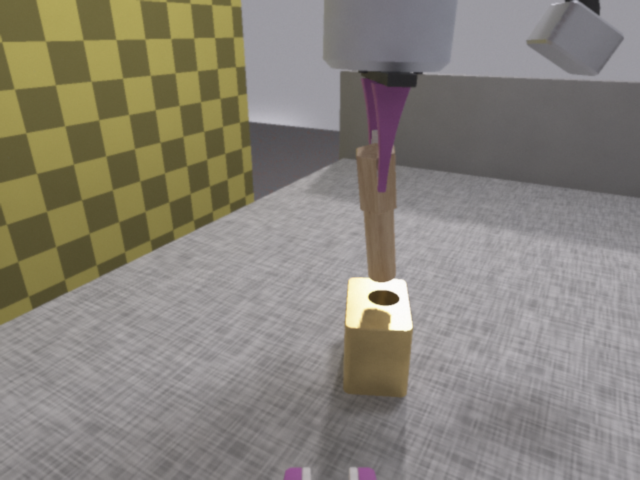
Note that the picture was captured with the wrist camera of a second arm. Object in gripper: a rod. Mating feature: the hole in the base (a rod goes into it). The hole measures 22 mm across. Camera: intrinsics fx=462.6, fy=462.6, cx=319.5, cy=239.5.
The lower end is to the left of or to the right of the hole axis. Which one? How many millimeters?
left, 2 mm
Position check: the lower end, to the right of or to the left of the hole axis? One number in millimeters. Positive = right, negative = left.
-2
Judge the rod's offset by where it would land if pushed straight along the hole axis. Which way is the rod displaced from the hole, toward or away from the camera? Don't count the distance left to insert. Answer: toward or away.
away
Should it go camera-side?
Yes.
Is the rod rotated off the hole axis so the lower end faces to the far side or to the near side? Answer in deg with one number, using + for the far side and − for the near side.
9
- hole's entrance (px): x=383, y=297
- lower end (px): x=382, y=274
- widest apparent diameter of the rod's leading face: 28 px
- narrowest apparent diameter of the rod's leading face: 17 px
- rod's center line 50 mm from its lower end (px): x=378, y=209
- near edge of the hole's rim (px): x=383, y=306
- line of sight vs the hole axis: 59°
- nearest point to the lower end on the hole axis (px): x=384, y=278
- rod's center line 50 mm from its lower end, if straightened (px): x=386, y=204
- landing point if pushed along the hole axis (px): x=380, y=292
